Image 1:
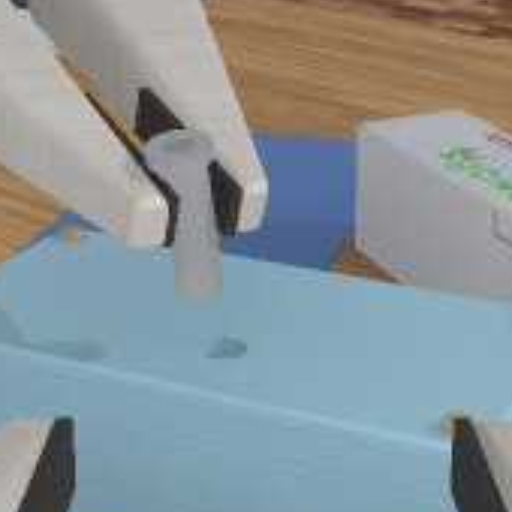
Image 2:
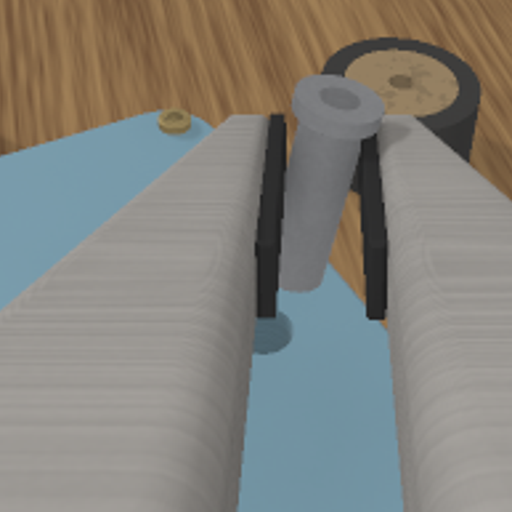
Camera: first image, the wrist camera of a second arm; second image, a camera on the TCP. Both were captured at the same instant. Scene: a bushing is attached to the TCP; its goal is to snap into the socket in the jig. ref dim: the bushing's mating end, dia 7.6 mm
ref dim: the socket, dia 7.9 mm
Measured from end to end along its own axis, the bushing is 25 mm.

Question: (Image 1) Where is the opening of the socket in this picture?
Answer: (223, 348)
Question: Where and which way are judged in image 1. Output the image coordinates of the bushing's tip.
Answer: (200, 286)
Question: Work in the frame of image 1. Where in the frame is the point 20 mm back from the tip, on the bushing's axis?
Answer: (182, 173)
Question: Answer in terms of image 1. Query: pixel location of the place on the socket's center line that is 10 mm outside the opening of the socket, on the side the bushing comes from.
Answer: (221, 291)
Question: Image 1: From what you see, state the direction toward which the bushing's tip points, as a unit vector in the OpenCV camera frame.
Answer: [0.10, 0.79, 0.61]
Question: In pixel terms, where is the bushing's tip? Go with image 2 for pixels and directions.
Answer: (292, 271)
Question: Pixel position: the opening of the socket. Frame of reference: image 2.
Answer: (262, 330)
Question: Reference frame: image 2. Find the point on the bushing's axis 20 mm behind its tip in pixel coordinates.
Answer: (330, 133)
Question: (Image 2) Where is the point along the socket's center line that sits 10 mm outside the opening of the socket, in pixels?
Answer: (265, 272)
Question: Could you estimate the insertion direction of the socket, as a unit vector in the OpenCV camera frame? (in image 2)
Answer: [-0.07, 0.81, 0.58]
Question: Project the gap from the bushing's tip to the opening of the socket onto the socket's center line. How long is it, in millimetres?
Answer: 11.3 mm
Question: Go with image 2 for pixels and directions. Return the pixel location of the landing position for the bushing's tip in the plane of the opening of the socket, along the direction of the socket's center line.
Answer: (287, 337)
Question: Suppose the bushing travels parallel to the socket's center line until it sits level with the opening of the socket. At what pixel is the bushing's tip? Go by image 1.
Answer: (203, 350)
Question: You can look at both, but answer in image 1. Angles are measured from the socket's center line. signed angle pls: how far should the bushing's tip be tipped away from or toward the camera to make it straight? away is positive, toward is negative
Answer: -10°
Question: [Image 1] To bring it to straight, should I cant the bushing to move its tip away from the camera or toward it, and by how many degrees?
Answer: Tip toward the camera, 10°
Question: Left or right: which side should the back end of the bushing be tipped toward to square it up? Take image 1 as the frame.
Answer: Right
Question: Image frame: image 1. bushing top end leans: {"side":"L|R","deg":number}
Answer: {"side":"L","deg":5}
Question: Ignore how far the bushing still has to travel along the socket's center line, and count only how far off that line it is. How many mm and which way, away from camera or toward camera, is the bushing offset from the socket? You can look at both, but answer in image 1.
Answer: 0.7 mm toward the camera.
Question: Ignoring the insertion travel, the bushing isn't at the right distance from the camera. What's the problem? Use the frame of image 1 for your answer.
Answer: It's too close to the camera.
